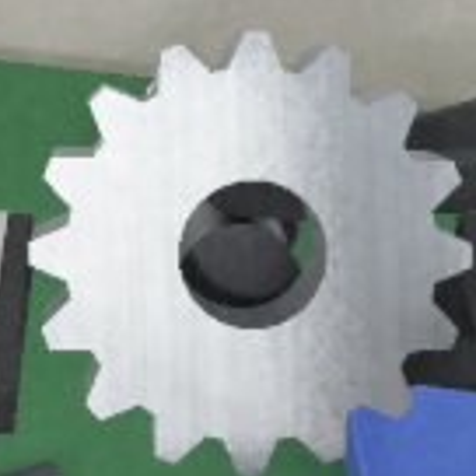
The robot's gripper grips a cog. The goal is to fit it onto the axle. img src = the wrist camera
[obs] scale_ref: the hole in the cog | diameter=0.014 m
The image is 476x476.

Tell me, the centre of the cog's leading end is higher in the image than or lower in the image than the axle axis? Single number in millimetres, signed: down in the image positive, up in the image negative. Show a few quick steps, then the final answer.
Leading end at x=241, y=238, axle at x=239, y=287
Gap along the axis ≈ 3.0 mm
Pushed straight on, it lands at x=239, y=232
Its miss has a component of 55.1 px up in the image
Scale that way ≈ 9.69 px/mm
Offset = 55.1 / 9.69 = 5.7 mm
Answer: -5.7

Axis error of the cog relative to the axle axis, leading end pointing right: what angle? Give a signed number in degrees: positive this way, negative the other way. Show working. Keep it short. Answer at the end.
Leading end at x=241, y=238
10 mm back along its center line: x=252, y=254
If it were straight, that would be at x=248, y=259
The difference has a component of 4.2 px right
At about 10.71 px/mm, that's 4.2 / 10.71 = 0.4 mm
Its tail end leans asin(0.4 / 10) = 2° that way, so its leading end points left
Answer: -2
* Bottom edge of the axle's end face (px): x=239, y=350
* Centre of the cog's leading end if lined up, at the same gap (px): x=241, y=294
